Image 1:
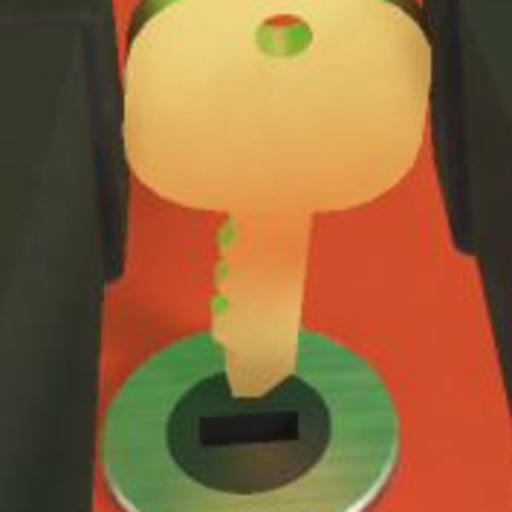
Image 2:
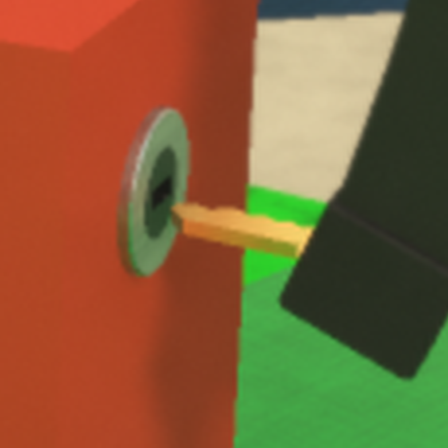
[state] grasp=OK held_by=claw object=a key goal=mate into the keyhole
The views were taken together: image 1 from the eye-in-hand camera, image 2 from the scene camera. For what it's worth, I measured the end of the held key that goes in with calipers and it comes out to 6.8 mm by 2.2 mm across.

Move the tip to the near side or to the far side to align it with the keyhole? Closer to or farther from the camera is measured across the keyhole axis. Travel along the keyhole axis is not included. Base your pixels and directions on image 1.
near side
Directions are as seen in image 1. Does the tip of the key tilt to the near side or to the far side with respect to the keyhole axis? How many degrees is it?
far side, 2°
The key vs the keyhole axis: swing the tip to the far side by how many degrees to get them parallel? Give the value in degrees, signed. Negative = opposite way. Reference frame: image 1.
-2
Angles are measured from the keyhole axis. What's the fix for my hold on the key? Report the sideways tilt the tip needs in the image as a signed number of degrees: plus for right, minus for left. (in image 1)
7°
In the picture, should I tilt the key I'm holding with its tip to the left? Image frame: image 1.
No
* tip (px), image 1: [246, 385]
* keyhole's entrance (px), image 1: [248, 429]
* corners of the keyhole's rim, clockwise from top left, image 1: [199, 418], [297, 411], [299, 440], [199, 447]
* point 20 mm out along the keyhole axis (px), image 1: [230, 243]
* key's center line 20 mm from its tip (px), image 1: [264, 201]
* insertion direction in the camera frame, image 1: [0.06, 0.80, 0.60]
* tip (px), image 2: [174, 213]
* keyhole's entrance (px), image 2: [161, 193]
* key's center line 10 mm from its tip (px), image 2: [240, 227]
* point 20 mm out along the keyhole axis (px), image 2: [301, 218]
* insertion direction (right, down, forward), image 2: [-0.92, -0.13, 0.37]
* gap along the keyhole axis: 2.1 mm
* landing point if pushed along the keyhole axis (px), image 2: [160, 210]
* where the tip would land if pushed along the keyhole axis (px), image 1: [247, 404]
